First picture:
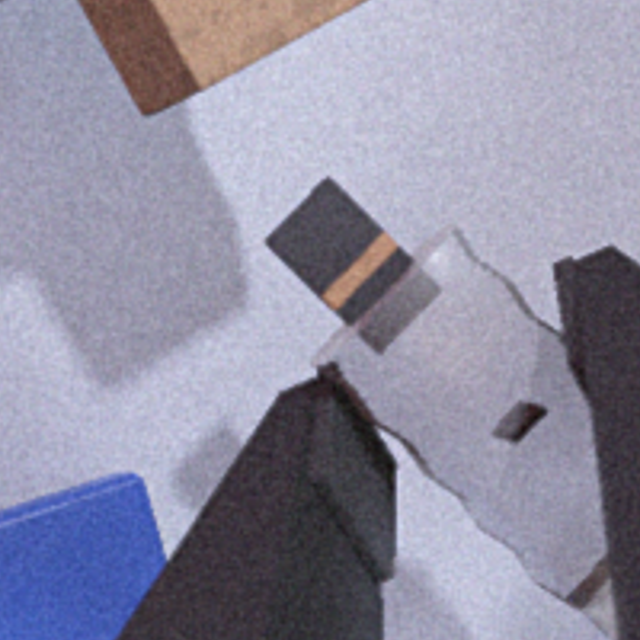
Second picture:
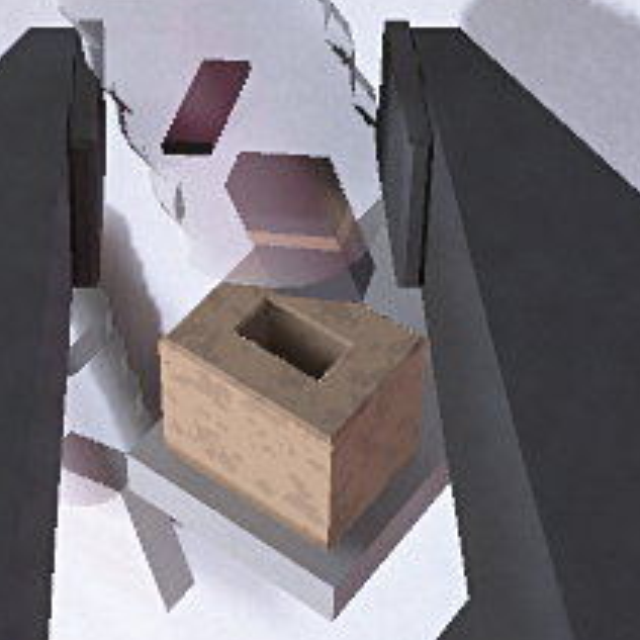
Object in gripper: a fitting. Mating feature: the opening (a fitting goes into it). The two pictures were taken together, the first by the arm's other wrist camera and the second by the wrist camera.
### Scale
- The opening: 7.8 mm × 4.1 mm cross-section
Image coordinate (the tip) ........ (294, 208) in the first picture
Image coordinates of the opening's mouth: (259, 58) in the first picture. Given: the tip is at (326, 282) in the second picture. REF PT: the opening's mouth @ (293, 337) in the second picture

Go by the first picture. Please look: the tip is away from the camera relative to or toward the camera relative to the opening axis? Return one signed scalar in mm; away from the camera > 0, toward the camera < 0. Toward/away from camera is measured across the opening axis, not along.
-3.3
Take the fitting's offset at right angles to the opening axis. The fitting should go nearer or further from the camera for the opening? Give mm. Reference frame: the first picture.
Further, 3.3 mm.
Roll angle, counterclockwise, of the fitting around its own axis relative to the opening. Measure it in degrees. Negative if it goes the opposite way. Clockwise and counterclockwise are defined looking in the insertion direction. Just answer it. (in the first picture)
+16
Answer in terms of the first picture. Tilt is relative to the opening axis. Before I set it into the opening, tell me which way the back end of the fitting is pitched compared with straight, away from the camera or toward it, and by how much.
Toward the camera by 4°
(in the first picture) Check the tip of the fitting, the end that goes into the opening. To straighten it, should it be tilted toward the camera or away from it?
Toward the camera
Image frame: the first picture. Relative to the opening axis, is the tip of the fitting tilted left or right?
left
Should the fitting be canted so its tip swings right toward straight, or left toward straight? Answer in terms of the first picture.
Right
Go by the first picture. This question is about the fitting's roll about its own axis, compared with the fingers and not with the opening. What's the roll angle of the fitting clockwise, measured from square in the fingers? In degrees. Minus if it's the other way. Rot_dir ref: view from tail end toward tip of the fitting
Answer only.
+22
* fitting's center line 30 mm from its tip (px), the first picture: (571, 482)
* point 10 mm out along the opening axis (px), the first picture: (322, 175)
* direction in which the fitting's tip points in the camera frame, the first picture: [-0.71, -0.70, -0.13]
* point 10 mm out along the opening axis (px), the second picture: (294, 250)
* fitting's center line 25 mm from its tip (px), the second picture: (217, 40)
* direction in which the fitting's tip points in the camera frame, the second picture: [0.33, 0.68, 0.65]
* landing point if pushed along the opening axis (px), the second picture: (323, 377)
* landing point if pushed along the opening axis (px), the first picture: (224, 78)
